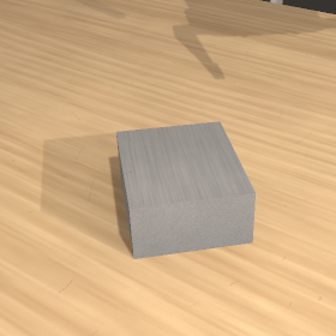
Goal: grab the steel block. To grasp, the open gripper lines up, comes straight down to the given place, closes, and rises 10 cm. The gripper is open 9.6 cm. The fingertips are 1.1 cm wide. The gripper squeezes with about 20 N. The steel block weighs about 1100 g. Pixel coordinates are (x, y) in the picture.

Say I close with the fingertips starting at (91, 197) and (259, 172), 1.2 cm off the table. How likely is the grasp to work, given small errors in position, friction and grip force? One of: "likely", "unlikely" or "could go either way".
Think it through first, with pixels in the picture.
Way in: clear.
The fingers overlap it by 1.9 cm from their tips.
Width at the pads: 6.2 cm
Once gripped, the pads press on it head-on.
Weight: about 1100 g
Center of mass: (180, 184), 0.5 cm horizontally from the middle of where it's gripped
The pads can hold that.
Answer: likely
